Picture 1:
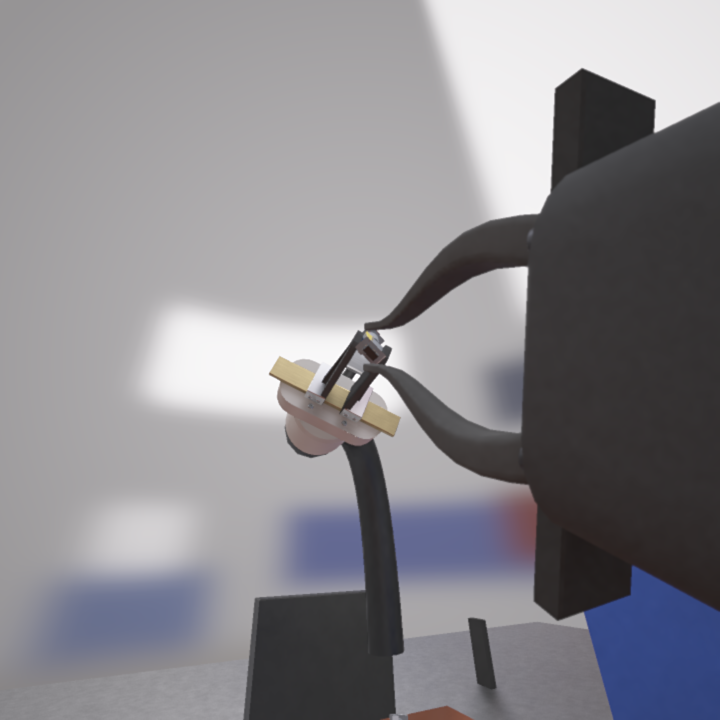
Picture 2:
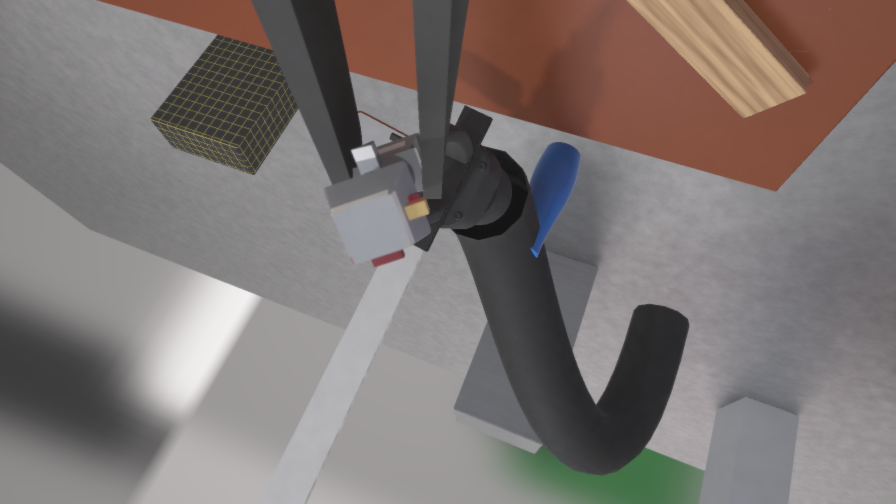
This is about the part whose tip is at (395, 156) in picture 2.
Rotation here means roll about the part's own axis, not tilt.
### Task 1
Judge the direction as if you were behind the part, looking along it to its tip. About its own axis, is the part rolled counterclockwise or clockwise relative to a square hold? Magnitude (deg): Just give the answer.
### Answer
19° counterclockwise
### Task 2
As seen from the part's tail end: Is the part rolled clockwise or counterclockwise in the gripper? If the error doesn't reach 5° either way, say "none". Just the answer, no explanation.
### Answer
Counterclockwise
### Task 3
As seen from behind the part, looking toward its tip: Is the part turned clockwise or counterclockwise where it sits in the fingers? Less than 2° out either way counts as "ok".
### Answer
Counterclockwise
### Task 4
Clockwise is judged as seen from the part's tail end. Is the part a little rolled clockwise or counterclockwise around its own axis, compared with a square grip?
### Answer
Counterclockwise
